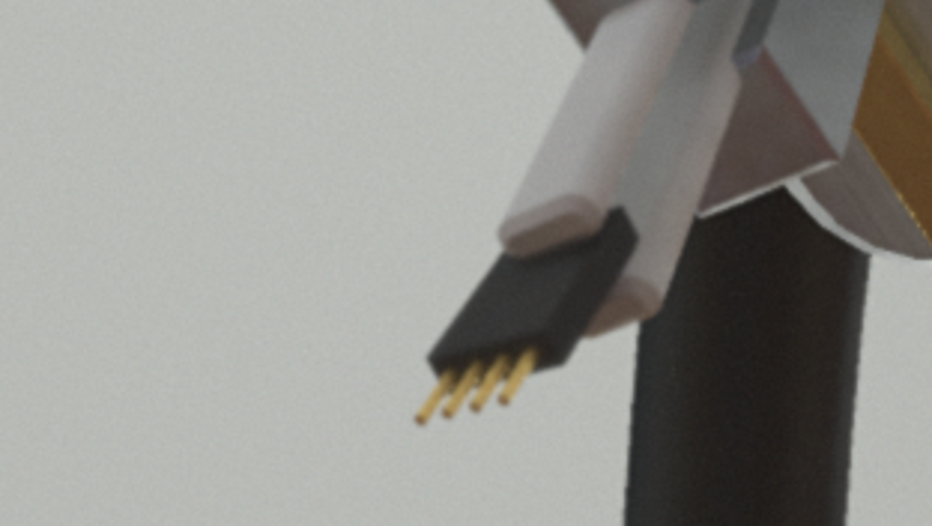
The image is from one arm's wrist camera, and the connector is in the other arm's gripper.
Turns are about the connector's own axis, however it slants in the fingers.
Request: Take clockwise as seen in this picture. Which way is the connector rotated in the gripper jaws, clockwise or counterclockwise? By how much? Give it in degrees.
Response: 5 degrees clockwise

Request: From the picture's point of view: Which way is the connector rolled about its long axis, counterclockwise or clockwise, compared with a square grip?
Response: Clockwise
